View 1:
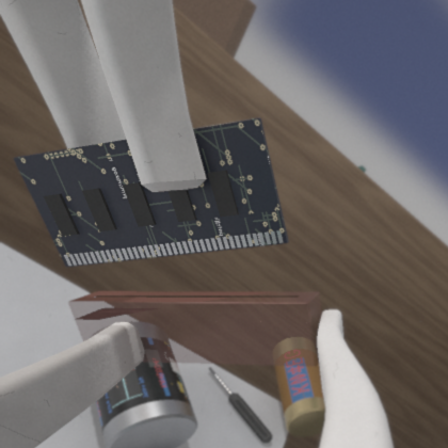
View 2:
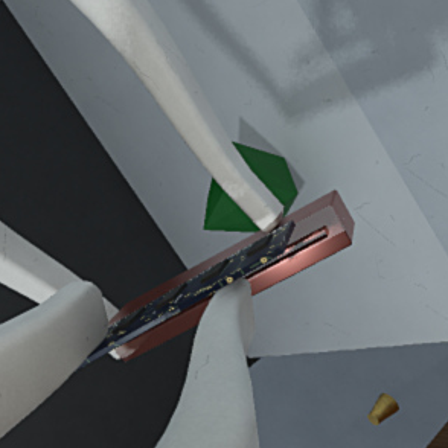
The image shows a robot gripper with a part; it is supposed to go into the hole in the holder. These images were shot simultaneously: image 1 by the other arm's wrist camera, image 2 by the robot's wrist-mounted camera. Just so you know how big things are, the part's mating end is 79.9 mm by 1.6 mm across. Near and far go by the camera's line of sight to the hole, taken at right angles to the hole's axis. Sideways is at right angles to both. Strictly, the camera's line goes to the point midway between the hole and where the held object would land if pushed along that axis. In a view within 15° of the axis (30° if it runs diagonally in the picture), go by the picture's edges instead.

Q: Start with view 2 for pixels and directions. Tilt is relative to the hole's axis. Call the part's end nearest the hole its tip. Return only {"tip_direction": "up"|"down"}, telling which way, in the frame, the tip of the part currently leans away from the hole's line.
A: {"tip_direction": "down"}
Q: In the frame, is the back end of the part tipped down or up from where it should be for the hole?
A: up
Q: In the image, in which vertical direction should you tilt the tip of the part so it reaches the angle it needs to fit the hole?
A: Up
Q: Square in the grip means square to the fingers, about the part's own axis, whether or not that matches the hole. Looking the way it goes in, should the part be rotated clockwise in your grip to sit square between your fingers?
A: Yes
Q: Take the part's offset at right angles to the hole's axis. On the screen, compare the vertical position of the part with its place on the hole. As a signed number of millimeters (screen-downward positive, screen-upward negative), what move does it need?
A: +7 mm
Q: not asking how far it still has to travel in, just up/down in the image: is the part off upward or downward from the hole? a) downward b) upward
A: b
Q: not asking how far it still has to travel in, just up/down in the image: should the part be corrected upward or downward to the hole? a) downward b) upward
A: a
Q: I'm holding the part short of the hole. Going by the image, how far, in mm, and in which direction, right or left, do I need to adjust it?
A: 7 mm, right
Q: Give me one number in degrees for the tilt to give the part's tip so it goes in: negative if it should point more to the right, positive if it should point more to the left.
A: -3°
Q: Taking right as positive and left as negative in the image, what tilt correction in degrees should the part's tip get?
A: 3°
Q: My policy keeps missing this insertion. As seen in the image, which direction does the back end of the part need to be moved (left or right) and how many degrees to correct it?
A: Left, 3 degrees
